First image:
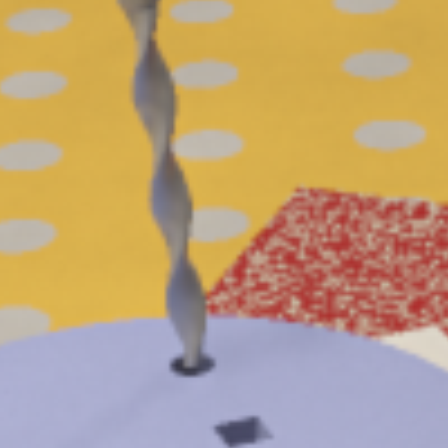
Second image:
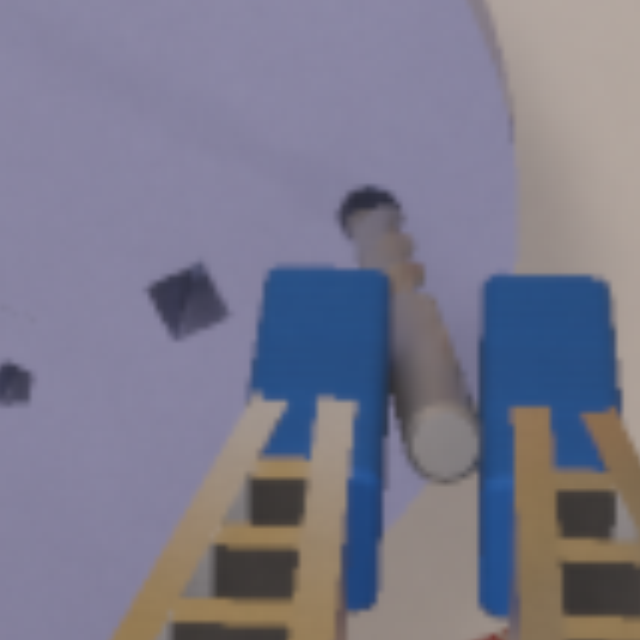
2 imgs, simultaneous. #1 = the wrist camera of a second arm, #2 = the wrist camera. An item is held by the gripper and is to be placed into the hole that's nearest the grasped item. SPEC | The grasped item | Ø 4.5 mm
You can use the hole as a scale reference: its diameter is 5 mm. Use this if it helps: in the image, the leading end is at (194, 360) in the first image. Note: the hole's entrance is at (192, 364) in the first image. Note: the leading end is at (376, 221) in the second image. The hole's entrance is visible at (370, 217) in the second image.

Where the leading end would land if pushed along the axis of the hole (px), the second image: (376, 220)
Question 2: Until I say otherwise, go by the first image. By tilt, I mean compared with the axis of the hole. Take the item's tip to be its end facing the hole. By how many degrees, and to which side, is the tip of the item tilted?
5° to the right
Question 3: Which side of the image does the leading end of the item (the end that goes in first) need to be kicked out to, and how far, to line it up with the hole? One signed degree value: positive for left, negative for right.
5°
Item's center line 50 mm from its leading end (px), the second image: (420, 364)
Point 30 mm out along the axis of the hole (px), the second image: (357, 334)
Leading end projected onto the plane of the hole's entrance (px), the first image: (194, 362)
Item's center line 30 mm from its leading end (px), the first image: (152, 87)
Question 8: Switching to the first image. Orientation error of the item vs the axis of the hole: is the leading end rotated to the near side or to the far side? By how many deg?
Near side, 6°
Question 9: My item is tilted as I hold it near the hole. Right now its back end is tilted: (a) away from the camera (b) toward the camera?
a
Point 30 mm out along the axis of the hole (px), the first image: (174, 100)
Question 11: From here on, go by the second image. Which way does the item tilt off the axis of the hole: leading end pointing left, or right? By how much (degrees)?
Left, 4°
